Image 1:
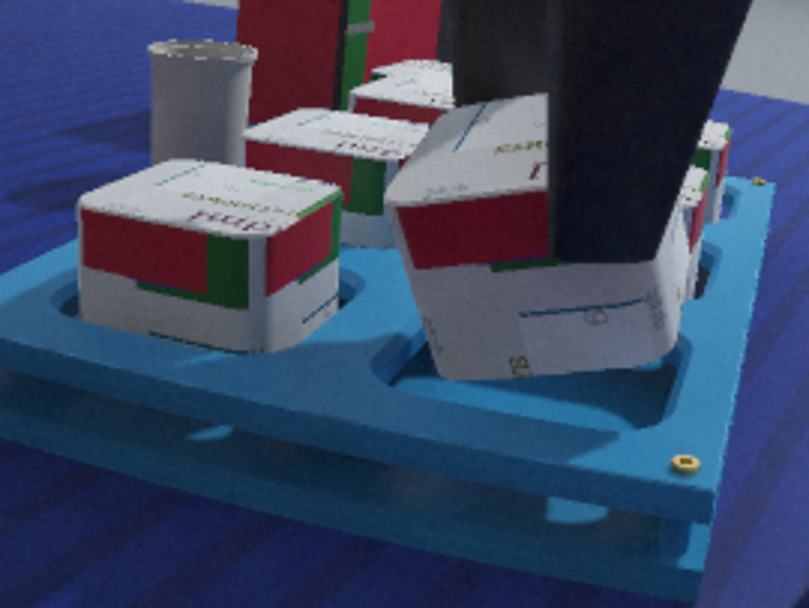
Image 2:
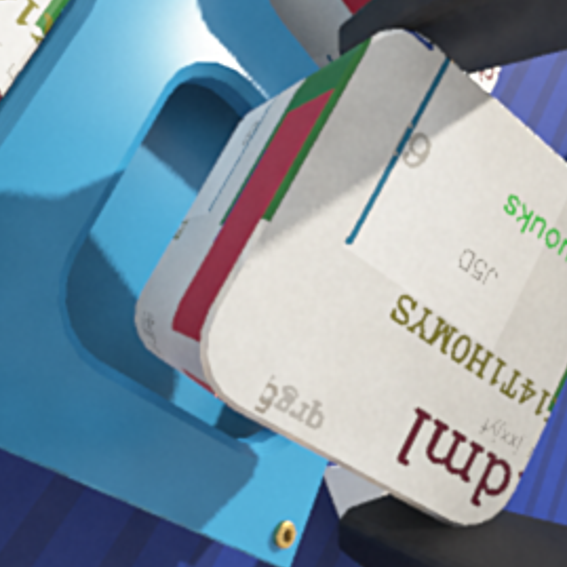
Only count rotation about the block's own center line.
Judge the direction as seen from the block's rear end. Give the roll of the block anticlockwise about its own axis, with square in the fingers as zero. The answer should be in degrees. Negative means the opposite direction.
-30
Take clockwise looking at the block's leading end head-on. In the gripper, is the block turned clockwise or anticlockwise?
anticlockwise
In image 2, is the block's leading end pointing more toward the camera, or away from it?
away
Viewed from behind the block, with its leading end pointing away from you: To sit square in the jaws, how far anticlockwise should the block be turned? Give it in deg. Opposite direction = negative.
30
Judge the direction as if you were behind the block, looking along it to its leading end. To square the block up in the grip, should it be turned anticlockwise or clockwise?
anticlockwise
